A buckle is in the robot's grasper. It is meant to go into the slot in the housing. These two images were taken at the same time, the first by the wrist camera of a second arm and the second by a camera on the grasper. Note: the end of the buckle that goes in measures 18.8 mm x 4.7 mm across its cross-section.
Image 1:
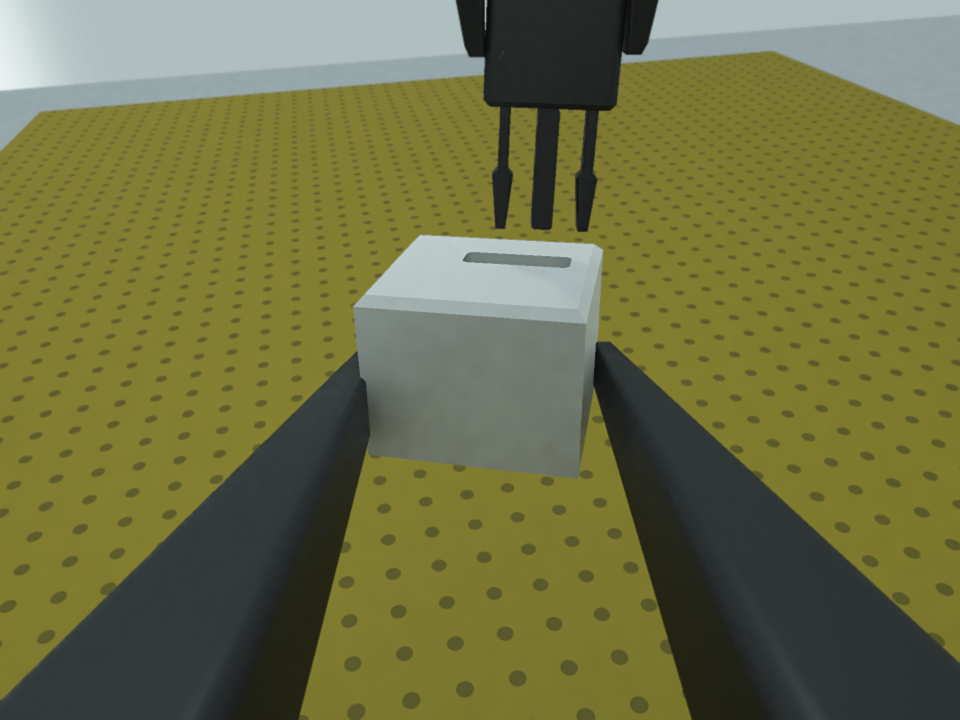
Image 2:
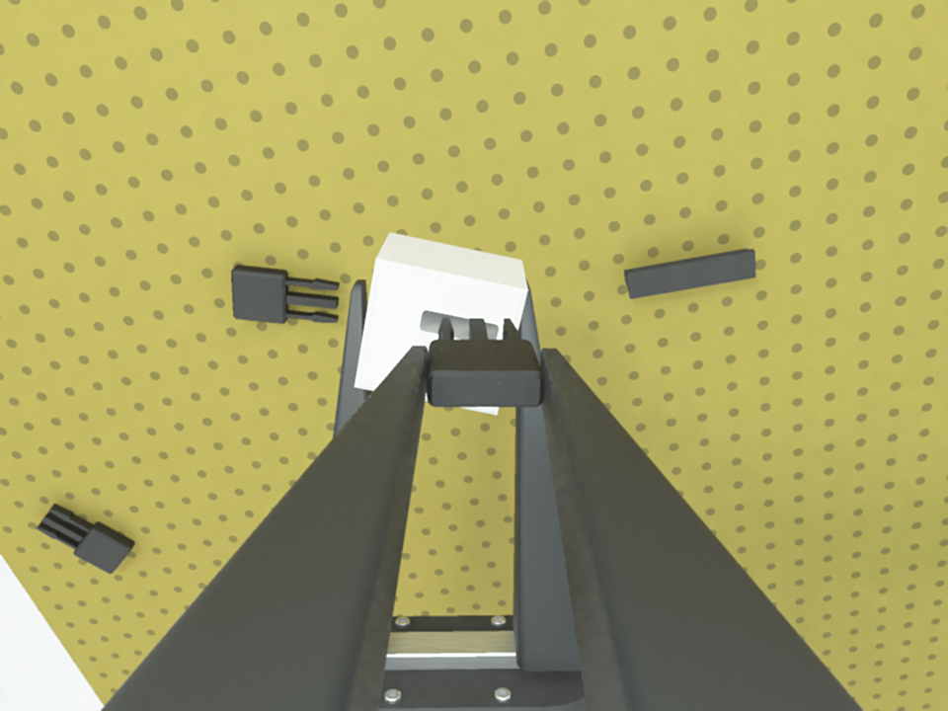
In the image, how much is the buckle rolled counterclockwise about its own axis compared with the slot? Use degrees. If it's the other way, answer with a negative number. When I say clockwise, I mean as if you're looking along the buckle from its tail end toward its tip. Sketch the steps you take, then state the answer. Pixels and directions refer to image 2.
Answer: Across its tip, its midline runs from (442, 326) to (510, 326)
Matched to the slot, that would run from (442, 320) to (509, 333)
So it's rolled about 11° counterclockwise
Final answer: +11
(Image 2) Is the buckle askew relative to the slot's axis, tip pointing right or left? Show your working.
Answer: Tip at (476, 326)
30 mm back along its center line: (482, 367)
If it were straight, that would be at (475, 374)
The difference has a component of 6.7 px right
At about 4.78 px/mm, that's 6.7 / 4.78 = 1.4 mm
Its tail end leans asin(1.4 / 30) = 3° that way, so its tip points left
Final answer: Left
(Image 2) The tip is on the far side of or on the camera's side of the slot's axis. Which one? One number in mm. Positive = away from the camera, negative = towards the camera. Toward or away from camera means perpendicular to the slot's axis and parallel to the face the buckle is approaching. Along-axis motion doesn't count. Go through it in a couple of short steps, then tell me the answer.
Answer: Image 2: tip at (476, 326), slot at (459, 327)
Image 1: tip at (540, 227), slot at (517, 259)
Let g be the gap along the axis, d the offset away from image 2's camera, and s the offset to the right in image 2
s ≈ 4.3 mm
In image 2 it looks -0.6 mm out along the axis: 0.34 g + 0.94 d - 0.03 s = -0.6
In image 1 it looks 5.9 mm out along the axis: 0.94 g - 0.34 d - 0.01 s = 5.9
Solving: g = 5.4 mm, d = -2.5 mm
Final answer: -2.5
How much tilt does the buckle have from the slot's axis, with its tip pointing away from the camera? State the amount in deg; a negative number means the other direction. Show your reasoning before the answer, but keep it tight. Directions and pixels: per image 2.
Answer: Tip at (476, 326)
30 mm back along its center line: (482, 367)
If it were straight, that would be at (475, 374)
The difference has a component of 6.9 px towards the camera
At about 4.4 px/mm, that's 6.9 / 4.4 = 1.6 mm
Its tail end leans asin(1.6 / 30) = 3° that way, so its tip points away from the camera
Final answer: +3
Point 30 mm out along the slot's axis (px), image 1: (517, 89)
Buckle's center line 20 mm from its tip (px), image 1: (548, 114)
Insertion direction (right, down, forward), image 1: [0.02, 0.89, 0.46]
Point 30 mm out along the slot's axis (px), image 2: (455, 374)
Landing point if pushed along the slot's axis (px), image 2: (476, 319)
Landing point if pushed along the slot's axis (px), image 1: (540, 255)
